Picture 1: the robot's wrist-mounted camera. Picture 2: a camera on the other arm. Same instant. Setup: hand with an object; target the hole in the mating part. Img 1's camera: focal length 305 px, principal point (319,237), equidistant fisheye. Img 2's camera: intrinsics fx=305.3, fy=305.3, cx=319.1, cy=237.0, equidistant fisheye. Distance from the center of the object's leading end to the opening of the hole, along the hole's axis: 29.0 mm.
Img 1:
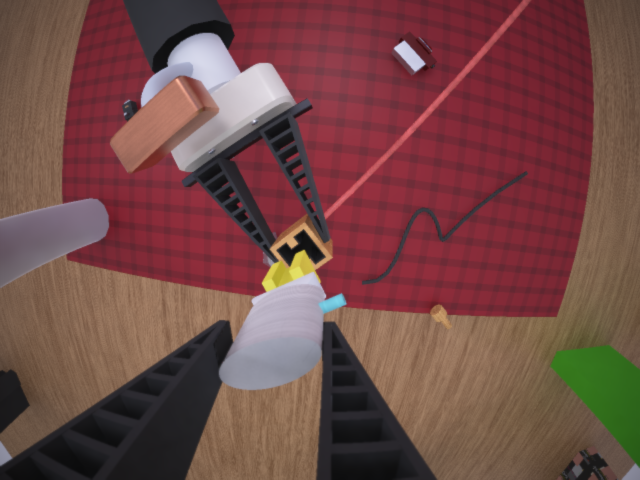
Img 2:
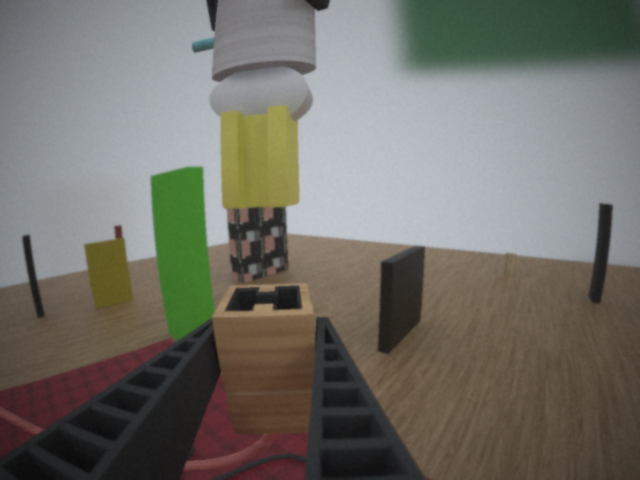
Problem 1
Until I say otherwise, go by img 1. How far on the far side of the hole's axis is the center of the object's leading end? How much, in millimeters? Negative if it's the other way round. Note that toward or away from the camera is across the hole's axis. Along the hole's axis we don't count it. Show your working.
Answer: Img 1: tip at (296,272), hole at (300,253)
Img 2: tip at (263,206), hole at (265,297)
Let g be the gap along the axis, d the offset away from img 1's camera, and s the offset to the right in img 1
s ≈ 1.1 mm
In img 1 it looks 10.4 mm out along the axis: 0.29 g + 0.96 d - 0.01 s = 10.4
In img 2 it looks 27.9 mm out along the axis: 0.94 g + 0.16 d + 0.29 s = 27.9
Solving: g = 29.0 mm, d = 2.1 mm
Final answer: 2.1
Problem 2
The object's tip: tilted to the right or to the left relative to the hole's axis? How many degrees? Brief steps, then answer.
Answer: Tip at (296,272)
50 mm back along its center line: (283,314)
If it were straight, that would be at (283,314)
The difference has a component of 0.0 px to the left
At about 2.55 px/mm, that's 0.0 / 2.55 = 0.0 mm
Its back end leans asin(0.0 / 50) = 0° that way
Final answer: 0 degrees
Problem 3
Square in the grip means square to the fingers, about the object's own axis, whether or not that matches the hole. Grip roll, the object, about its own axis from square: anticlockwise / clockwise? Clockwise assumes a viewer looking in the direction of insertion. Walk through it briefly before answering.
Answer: Across its tip, its midline runs from (281,278) to (311,265)
Square in the fingers, that would run from (279,272) to (313,271)
So it's rolled about 24° anticlockwise
Final answer: anticlockwise
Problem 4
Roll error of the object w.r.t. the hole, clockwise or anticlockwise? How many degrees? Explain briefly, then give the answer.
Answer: Across its tip, its midline runs from (281,278) to (311,265)
Matched to the hole, that would run from (283,281) to (309,262)
So it's rolled about 12° clockwise
Final answer: 12 degrees clockwise
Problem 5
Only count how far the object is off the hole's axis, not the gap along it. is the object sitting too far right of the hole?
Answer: yes
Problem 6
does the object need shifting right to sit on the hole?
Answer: no
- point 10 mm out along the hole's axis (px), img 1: (299,258)
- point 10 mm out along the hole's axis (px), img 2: (263,267)
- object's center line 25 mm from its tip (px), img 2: (261,126)
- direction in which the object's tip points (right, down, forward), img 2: [0.02, 0.99, 0.15]
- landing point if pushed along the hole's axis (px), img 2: (268,295)
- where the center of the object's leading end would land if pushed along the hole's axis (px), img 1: (301,256)
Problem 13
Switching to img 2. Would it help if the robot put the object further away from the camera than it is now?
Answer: No
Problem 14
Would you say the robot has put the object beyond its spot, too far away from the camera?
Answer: Yes
